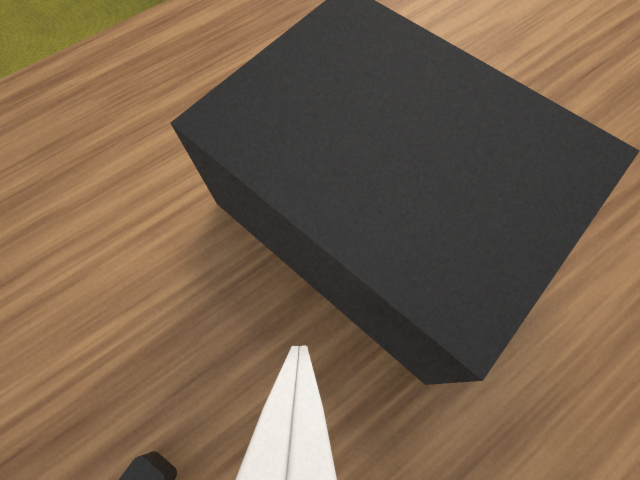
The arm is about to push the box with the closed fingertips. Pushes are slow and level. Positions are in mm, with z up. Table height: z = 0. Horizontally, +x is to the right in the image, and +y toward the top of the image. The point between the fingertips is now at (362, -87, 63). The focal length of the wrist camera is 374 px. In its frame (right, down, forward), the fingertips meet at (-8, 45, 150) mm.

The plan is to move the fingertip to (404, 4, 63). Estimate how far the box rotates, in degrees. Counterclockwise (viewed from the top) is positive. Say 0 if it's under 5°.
0

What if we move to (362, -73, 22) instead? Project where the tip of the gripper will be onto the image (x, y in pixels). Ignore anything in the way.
(305, 330)

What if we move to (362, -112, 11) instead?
(305, 412)

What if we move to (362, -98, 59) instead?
(299, 378)

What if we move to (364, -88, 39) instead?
(306, 357)
